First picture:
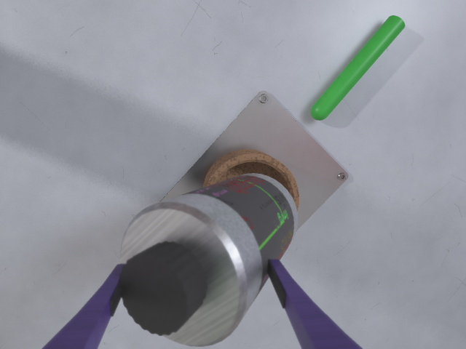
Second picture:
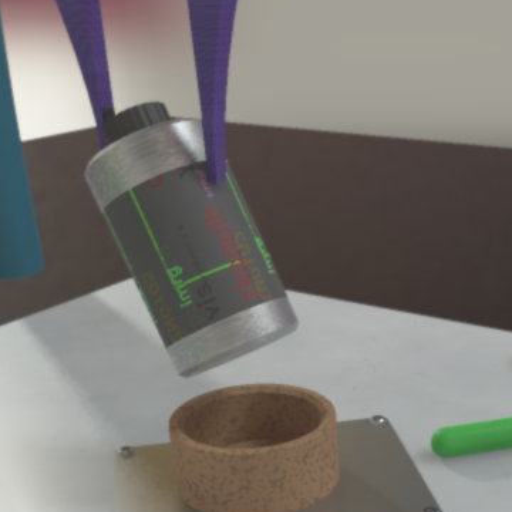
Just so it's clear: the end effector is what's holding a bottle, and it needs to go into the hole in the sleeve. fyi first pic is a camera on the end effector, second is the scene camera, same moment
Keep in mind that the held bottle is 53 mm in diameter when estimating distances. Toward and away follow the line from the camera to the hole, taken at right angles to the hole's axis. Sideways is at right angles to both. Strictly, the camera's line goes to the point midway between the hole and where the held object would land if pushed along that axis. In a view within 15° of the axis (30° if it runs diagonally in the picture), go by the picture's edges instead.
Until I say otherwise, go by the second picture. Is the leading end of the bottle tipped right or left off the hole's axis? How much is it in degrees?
19 degrees right
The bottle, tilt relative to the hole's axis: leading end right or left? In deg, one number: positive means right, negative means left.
+19
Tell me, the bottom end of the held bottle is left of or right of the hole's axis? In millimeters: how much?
2.0 mm left
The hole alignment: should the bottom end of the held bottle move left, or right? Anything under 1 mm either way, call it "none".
Right
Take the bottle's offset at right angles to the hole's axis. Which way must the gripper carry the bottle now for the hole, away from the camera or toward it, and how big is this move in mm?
Toward the camera, 1.7 mm.
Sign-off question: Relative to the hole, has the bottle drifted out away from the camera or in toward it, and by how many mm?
Out away from the camera, 1.7 mm
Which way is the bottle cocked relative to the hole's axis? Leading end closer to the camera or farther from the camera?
Closer
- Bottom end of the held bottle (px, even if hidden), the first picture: [255, 215]
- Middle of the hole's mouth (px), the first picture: [251, 202]
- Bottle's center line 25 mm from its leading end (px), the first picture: [240, 226]
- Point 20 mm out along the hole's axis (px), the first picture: [257, 211]
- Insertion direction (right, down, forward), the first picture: [-0.09, -0.20, 0.98]
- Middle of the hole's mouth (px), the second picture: [252, 415]
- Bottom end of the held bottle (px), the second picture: [241, 353]
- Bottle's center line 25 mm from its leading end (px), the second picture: [215, 295]
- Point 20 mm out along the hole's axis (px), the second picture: [248, 371]
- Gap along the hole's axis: 27.1 mm
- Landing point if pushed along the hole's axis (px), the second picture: [247, 414]
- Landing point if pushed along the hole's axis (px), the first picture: [248, 202]
